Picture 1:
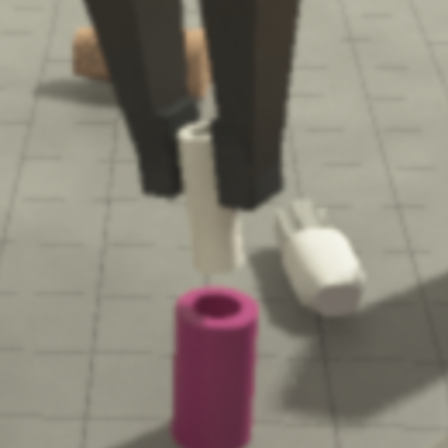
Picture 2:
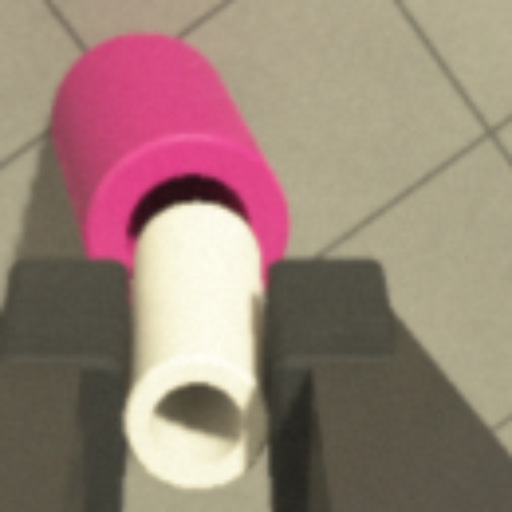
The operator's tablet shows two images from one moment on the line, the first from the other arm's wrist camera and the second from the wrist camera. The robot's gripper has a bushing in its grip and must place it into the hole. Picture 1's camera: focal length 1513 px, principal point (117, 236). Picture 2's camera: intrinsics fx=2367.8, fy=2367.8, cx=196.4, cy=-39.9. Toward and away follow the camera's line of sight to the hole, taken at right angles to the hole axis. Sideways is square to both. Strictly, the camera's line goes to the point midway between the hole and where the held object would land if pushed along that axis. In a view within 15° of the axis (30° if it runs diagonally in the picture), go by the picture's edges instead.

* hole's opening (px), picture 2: (188, 233)
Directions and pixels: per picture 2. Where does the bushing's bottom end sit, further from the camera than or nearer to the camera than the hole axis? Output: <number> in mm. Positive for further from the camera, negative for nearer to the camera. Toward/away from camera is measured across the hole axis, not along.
-1
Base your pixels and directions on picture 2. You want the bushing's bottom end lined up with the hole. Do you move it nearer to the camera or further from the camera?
further
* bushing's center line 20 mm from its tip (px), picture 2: (196, 388)
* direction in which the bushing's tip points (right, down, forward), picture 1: [0.13, 0.91, 0.38]
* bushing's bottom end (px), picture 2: (196, 262)
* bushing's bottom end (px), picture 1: (218, 263)
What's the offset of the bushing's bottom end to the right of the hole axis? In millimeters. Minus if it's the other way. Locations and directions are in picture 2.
0
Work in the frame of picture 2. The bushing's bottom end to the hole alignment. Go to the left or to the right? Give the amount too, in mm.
0 mm
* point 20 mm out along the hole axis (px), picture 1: (221, 205)
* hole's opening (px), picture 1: (216, 306)
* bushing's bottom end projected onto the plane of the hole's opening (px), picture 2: (180, 222)
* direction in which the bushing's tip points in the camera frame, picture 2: [0.00, -0.27, 0.96]
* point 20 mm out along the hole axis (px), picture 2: (234, 341)
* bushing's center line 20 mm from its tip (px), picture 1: (206, 157)
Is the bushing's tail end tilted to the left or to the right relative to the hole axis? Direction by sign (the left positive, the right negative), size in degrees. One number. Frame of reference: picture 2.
9
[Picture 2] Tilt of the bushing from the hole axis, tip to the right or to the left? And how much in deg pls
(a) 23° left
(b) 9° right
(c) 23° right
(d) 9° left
b
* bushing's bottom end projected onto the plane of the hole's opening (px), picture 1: (216, 303)
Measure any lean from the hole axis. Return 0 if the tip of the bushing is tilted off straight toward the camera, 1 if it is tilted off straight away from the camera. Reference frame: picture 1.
0
